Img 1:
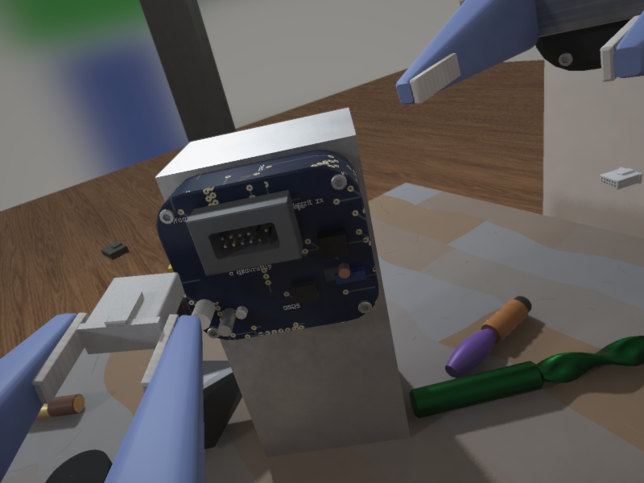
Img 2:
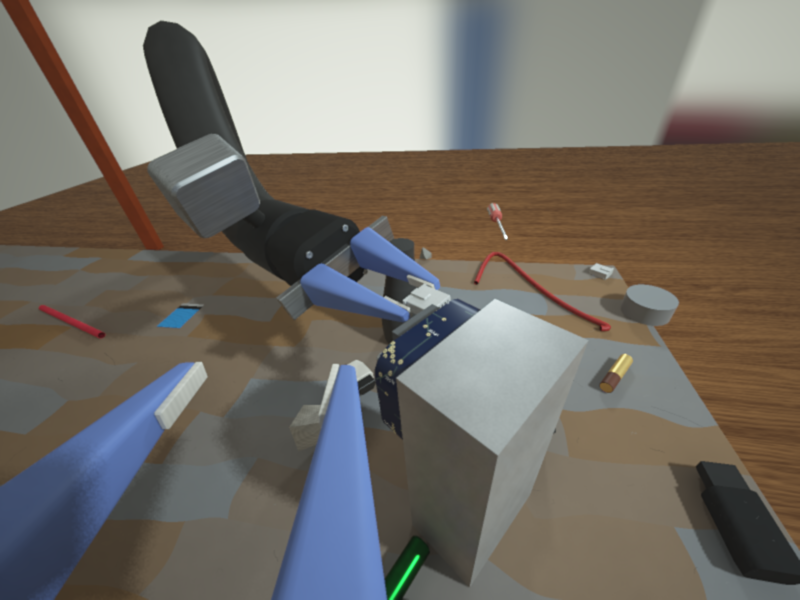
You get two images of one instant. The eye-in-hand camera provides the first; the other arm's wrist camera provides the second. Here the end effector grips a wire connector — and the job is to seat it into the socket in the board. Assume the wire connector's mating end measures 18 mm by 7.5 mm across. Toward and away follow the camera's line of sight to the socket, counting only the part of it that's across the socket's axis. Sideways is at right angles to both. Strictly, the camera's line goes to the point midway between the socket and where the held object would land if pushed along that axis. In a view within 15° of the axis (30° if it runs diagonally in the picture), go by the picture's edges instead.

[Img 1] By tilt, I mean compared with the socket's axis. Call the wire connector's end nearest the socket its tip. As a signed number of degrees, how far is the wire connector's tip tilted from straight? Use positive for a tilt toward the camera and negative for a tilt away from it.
+3°
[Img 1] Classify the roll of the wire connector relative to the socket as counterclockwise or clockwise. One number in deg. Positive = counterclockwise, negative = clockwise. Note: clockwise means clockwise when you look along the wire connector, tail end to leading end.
-6
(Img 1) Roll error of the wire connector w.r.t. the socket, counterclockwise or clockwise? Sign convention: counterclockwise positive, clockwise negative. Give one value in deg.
-6
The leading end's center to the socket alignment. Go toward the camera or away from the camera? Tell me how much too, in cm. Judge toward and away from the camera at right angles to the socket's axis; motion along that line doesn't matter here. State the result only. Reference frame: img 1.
Toward, 2.22 cm
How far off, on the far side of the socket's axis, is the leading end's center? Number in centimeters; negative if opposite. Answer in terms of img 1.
2.22
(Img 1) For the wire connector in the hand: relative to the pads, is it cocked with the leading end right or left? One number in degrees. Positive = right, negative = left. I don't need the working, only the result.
0
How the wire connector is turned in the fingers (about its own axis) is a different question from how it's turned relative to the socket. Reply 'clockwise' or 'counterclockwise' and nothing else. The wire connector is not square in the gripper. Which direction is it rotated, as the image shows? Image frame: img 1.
counterclockwise
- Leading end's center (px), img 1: (149, 285)
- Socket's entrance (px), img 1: (244, 241)
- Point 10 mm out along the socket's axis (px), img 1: (238, 259)
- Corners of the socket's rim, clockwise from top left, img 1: (207, 234), (273, 221), (281, 247), (216, 259)
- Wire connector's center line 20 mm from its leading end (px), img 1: (122, 337)
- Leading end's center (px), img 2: (441, 308)
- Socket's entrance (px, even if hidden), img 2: (413, 330)
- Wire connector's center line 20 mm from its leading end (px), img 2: (415, 297)
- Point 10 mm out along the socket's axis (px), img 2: (399, 321)
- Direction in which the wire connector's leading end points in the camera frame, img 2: [0.70, 0.33, -0.63]
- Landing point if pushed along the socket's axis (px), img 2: (448, 312)
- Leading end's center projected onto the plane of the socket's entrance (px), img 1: (156, 275)
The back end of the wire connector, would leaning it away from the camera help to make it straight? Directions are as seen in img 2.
No
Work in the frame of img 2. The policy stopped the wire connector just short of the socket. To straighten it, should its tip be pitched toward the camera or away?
Its tip should be pitched away from the camera.
